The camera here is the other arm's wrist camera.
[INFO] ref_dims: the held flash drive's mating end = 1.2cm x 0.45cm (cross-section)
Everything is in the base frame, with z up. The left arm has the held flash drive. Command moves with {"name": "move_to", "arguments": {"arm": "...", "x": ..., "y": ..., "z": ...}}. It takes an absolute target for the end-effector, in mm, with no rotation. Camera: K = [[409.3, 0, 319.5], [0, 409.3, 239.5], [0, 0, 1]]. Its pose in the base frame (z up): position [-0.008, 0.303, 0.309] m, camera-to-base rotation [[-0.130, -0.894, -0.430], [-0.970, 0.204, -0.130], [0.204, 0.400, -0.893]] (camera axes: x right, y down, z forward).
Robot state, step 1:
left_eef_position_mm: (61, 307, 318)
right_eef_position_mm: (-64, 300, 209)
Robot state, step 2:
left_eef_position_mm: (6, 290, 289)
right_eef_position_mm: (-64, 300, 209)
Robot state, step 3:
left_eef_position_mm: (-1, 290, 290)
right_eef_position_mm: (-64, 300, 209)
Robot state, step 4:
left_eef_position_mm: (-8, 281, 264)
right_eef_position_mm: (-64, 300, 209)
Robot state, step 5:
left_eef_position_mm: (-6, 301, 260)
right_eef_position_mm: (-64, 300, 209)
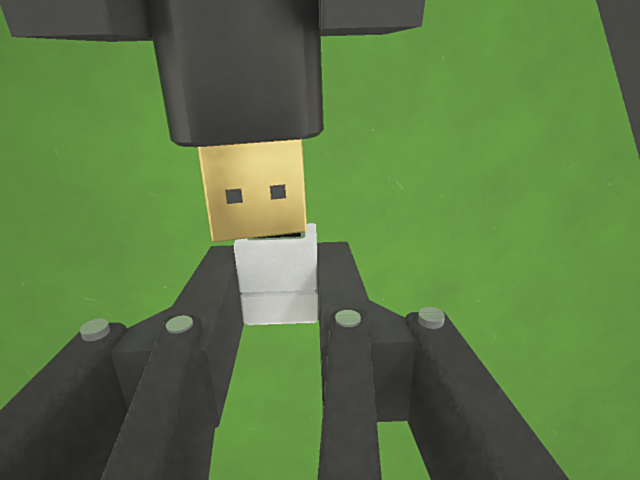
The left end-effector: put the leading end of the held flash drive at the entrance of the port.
{"name": "move_to", "arguments": {"arm": "left", "x": -27, "y": 297, "z": 215}}
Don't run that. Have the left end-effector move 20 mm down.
{"name": "move_to", "arguments": {"arm": "left", "x": -6, "y": 301, "z": 240}}
